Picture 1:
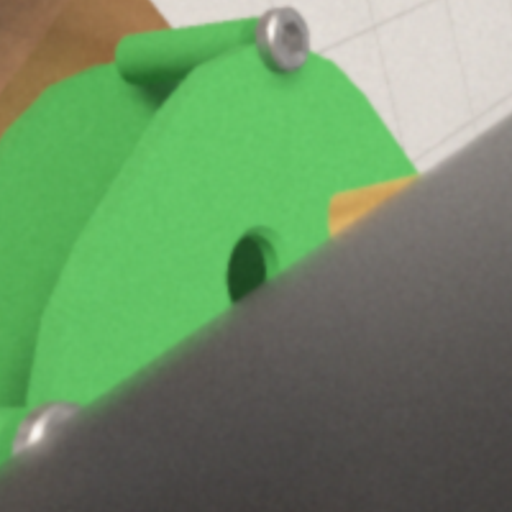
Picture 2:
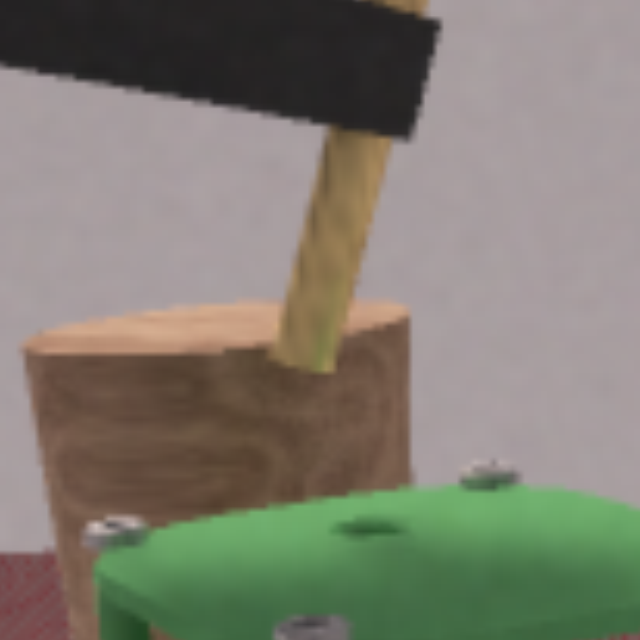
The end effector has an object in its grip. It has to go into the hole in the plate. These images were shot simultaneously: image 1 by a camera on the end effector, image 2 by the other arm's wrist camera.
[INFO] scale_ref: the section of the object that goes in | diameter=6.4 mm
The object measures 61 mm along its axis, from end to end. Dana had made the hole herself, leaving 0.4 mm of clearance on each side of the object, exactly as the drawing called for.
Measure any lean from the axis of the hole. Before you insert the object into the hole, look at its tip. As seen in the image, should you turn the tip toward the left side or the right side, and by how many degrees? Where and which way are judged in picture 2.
The right side, 18.8 degrees

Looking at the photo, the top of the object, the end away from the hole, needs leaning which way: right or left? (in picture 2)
left

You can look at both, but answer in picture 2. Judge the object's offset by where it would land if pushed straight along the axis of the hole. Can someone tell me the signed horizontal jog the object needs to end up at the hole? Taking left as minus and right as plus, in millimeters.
+5.6 mm

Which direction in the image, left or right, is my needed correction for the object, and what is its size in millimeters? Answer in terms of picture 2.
Right, 5.6 mm

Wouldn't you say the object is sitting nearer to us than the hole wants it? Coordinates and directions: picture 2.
No

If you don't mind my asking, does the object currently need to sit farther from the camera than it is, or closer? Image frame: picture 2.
closer
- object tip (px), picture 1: (345, 234)
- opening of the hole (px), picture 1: (260, 275)
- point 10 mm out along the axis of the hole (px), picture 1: (353, 272)
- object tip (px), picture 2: (301, 365)
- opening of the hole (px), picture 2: (372, 526)
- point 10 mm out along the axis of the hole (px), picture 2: (364, 424)
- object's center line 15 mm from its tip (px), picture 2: (339, 216)
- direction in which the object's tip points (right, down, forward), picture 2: [-0.24, 0.95, 0.22]
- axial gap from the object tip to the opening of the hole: 15.2 mm
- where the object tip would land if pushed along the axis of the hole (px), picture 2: (314, 517)
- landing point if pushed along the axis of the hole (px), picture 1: (193, 241)
